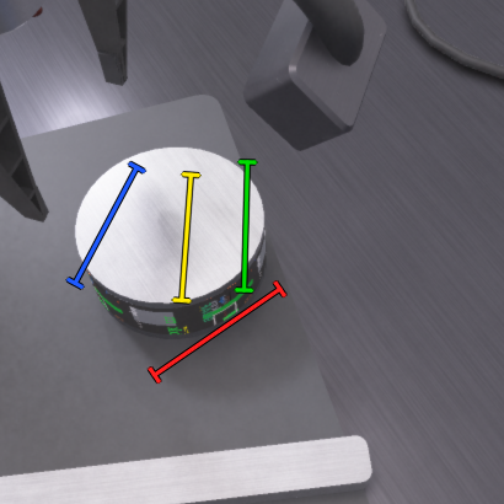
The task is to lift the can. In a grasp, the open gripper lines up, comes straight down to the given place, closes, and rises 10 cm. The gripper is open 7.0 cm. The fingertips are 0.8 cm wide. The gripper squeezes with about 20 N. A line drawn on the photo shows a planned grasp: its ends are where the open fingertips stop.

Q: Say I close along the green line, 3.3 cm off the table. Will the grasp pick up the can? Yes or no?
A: No
